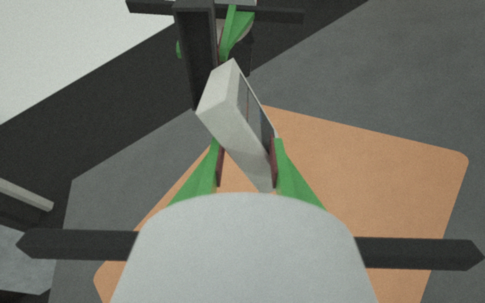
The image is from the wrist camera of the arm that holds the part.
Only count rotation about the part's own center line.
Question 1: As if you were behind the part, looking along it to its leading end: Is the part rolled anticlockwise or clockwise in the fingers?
Anticlockwise
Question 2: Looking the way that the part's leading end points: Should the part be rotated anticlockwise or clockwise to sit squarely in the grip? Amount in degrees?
Clockwise, 30.5°
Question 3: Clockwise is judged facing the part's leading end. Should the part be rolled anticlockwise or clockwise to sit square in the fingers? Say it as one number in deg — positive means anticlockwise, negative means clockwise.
30.5
